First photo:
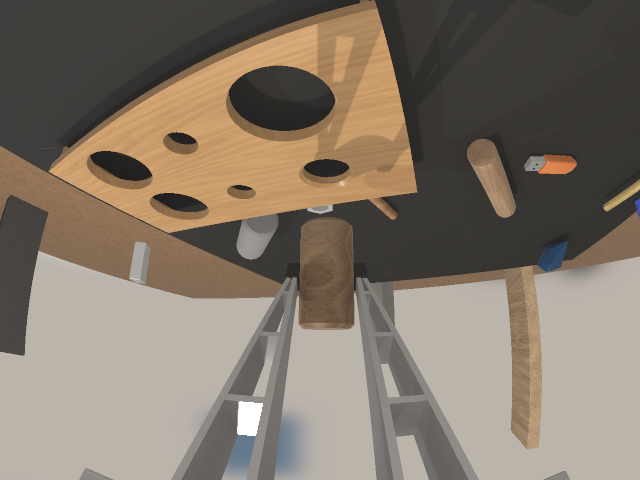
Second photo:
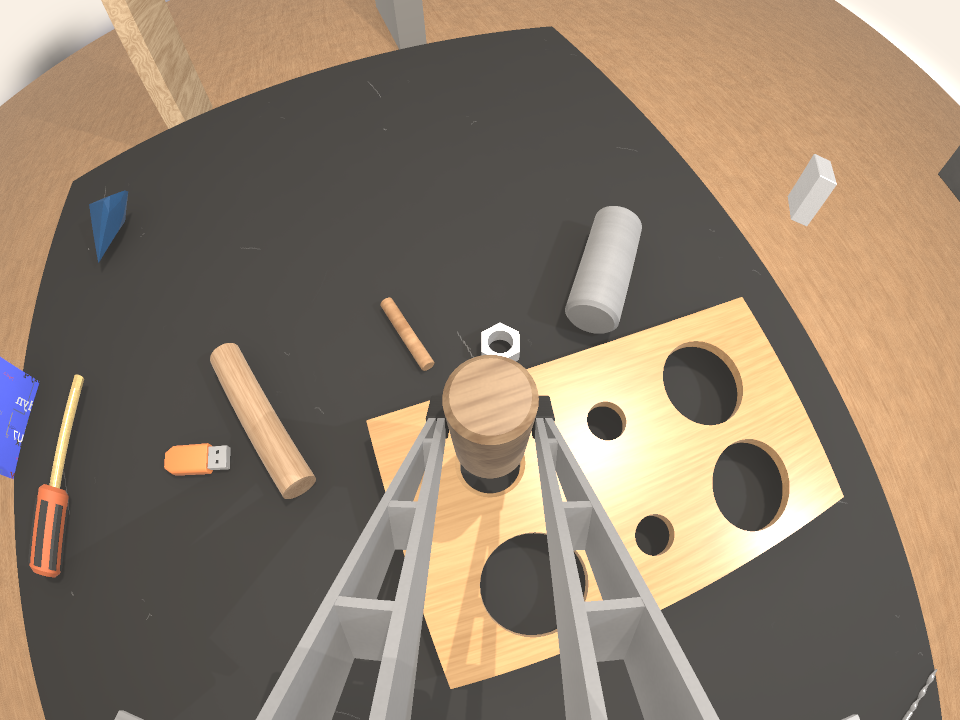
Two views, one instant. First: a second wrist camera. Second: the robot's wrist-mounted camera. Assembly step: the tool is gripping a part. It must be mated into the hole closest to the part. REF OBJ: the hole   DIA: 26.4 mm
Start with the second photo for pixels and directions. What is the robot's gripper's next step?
It's lined up and straight, so push it straight in.
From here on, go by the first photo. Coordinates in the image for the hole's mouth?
(326, 174)
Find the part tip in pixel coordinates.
(326, 225)
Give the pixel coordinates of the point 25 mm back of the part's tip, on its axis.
(326, 274)
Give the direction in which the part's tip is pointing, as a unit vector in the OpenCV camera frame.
[0.01, -0.94, 0.33]
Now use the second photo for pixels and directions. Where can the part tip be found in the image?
(490, 444)
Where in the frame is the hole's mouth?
(490, 462)
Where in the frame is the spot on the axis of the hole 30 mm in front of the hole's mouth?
(490, 445)
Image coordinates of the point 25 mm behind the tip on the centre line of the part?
(490, 425)
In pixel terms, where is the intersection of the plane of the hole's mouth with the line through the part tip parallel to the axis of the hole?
(490, 462)
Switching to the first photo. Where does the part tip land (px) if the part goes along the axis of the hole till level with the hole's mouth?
(326, 174)
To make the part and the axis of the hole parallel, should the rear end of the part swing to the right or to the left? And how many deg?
0°
